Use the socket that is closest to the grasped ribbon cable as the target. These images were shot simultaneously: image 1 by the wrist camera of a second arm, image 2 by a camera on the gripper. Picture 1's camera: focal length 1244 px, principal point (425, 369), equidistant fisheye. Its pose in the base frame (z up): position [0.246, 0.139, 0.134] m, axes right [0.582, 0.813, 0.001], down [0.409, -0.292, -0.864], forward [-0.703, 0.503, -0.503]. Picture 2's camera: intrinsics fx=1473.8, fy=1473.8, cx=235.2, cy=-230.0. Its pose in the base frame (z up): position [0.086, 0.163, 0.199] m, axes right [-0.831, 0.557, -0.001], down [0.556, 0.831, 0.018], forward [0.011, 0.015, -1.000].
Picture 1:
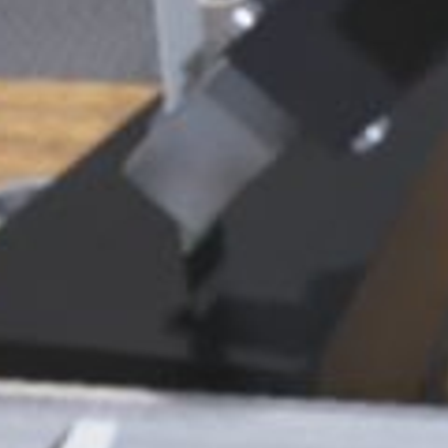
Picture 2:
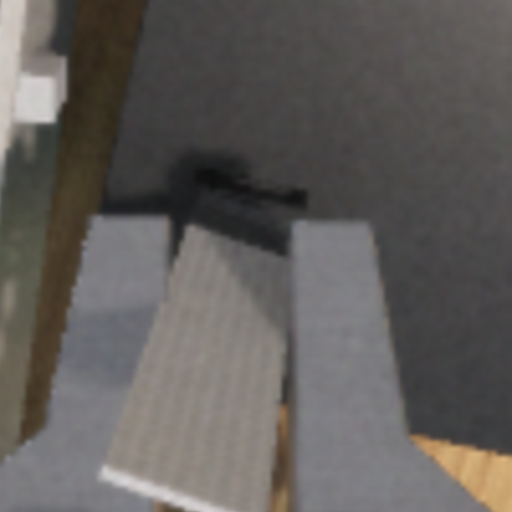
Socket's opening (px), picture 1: (197, 306)
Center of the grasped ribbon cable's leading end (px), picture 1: (210, 299)
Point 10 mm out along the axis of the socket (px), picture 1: (191, 238)
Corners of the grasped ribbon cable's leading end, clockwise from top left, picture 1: (221, 280), (228, 281), (198, 319), (190, 318)
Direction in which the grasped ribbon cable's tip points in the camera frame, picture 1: [0.01, 0.82, 0.57]
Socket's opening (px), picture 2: (251, 189)
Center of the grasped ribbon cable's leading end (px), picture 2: (248, 212)
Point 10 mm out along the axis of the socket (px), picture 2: (252, 223)
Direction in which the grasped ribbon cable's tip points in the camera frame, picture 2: [0.08, -0.01, 1.00]
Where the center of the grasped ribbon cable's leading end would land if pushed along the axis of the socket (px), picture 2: (248, 208)
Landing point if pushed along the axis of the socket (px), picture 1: (210, 306)
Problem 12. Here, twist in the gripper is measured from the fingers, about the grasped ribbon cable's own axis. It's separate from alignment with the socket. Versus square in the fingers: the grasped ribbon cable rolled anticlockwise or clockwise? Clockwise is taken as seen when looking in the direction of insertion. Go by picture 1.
Clockwise
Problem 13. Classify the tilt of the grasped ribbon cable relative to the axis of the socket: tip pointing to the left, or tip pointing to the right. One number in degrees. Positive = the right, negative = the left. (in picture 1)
1
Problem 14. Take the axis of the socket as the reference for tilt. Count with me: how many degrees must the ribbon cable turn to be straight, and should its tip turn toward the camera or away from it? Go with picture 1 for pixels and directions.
4 degrees, toward the camera.
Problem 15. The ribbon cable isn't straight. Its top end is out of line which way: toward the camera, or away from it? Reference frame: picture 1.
toward
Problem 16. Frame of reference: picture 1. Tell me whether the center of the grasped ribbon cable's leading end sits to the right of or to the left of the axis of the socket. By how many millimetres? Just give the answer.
Right, 1.8 mm
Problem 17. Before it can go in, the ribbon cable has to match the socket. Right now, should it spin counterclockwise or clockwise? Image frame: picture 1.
counterclockwise
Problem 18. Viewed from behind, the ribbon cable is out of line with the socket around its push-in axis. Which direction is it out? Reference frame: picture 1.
Clockwise
